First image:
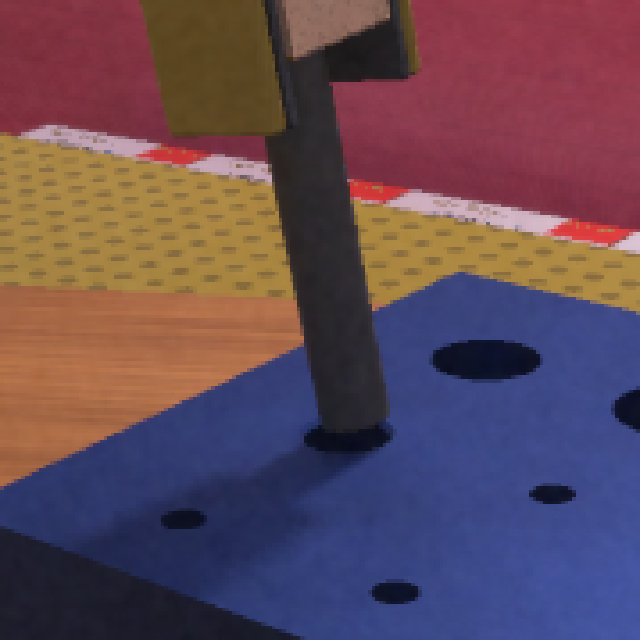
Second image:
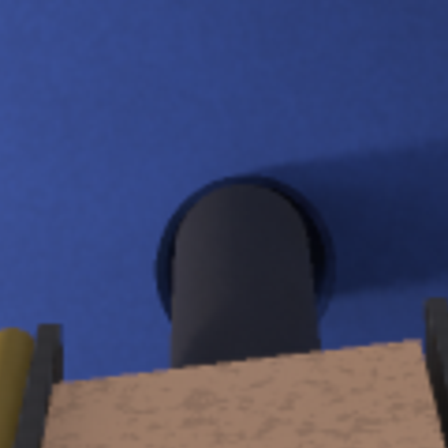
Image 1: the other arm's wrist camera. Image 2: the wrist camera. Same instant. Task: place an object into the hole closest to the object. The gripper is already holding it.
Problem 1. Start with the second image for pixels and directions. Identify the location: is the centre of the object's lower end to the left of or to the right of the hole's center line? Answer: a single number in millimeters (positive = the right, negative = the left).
-0.2
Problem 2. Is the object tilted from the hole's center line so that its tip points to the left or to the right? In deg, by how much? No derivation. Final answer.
4° left
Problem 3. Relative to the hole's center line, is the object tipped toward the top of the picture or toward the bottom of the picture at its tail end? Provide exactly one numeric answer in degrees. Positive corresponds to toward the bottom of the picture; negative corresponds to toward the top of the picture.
10
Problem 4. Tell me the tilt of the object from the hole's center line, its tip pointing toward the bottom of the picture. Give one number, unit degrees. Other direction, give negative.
-10
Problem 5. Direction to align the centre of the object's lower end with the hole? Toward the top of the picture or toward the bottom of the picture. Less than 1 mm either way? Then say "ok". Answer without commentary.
down
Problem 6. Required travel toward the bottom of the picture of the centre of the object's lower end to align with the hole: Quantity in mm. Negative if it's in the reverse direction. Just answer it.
1.7
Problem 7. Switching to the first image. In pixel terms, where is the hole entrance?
(346, 433)
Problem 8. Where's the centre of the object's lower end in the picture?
(356, 421)
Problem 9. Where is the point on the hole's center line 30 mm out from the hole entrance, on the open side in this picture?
(343, 218)
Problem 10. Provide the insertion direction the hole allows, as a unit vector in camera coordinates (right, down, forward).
[0.03, 0.83, 0.56]
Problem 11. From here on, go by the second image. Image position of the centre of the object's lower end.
(241, 249)
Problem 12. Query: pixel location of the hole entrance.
(245, 268)
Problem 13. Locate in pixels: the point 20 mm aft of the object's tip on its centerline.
(245, 344)
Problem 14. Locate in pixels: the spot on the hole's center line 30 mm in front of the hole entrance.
(217, 340)
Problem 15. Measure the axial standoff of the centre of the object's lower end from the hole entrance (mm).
2.2
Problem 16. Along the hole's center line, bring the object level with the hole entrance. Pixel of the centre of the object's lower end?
(243, 245)
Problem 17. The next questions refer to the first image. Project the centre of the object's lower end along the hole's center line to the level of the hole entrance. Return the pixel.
(356, 436)
